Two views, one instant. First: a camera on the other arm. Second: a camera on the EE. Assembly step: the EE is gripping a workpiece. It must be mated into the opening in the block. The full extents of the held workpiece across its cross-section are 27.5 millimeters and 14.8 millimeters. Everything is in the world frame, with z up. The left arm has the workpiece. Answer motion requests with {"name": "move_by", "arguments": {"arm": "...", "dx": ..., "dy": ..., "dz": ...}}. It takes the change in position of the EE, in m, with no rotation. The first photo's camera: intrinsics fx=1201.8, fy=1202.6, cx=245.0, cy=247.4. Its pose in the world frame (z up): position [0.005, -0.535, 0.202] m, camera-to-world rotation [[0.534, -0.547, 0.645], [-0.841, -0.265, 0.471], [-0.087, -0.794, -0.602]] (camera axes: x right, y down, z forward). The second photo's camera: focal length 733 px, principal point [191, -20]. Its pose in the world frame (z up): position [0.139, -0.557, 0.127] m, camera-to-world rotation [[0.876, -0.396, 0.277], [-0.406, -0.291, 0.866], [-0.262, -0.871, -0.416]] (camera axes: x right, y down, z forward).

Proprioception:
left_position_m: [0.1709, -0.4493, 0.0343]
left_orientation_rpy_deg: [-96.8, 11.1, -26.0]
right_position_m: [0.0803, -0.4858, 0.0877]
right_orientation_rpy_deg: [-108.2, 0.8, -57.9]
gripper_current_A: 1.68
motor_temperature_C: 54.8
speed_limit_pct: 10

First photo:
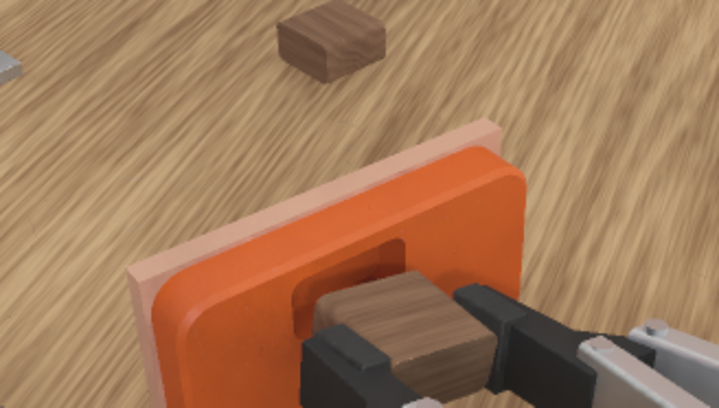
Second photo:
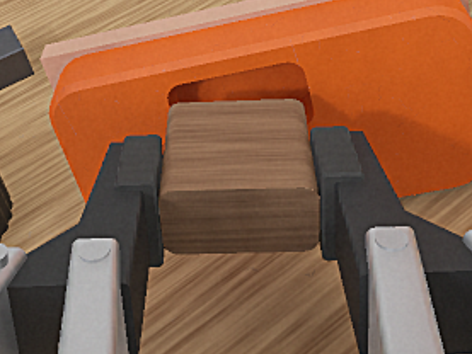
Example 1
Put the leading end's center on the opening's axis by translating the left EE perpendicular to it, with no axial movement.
{"name": "move_by", "arguments": {"arm": "left", "dx": 0.0010, "dy": -0.0005, "dz": 0.0005}}
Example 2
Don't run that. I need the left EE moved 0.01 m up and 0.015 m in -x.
{"name": "move_by", "arguments": {"arm": "left", "dx": -0.0150, "dy": 0.0000, "dz": 0.0100}}
